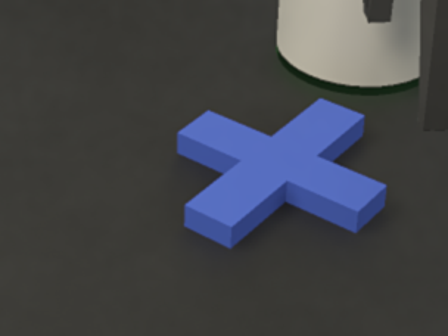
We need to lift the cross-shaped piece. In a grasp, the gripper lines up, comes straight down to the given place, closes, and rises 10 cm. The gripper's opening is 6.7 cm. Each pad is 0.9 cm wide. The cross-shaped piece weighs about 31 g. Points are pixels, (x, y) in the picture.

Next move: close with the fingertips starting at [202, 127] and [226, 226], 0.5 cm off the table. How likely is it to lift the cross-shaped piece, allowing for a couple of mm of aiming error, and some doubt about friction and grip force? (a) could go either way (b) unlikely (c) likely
b
